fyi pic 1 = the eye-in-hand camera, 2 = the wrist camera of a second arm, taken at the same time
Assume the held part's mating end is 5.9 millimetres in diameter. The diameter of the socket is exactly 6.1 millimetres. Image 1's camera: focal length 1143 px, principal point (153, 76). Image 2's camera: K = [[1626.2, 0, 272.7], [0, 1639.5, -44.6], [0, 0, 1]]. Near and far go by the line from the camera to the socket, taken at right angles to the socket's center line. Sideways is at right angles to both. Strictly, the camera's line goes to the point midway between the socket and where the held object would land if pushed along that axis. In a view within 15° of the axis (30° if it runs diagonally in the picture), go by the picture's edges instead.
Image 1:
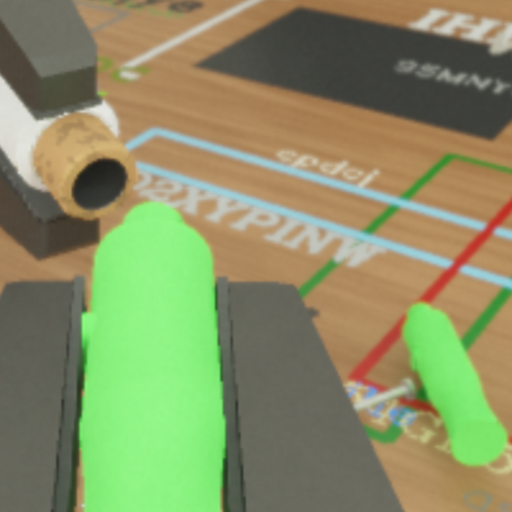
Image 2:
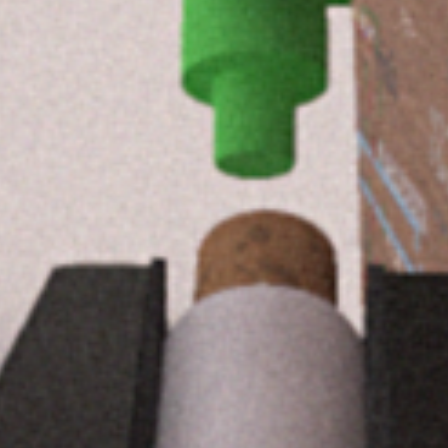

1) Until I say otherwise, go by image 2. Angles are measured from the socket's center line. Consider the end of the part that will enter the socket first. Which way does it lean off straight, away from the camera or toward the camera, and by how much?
Away from the camera, 26.8°

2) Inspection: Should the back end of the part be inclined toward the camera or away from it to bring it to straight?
The back end should be inclined 26.8° away from the camera.

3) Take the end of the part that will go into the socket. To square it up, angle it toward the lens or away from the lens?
Toward the lens

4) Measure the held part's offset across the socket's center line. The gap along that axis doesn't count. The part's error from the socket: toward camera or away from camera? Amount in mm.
Away from camera, 1.1 mm.

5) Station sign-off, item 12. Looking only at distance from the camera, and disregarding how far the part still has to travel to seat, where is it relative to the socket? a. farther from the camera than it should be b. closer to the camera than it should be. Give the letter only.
a

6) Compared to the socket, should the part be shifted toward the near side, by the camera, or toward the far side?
Toward the near side, 1.1 mm.

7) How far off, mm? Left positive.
1.0 mm

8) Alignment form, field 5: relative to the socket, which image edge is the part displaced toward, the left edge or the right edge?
Left edge

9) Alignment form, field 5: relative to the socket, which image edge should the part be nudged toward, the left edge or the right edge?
Right edge

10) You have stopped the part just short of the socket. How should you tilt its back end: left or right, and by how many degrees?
Right, 2.0°
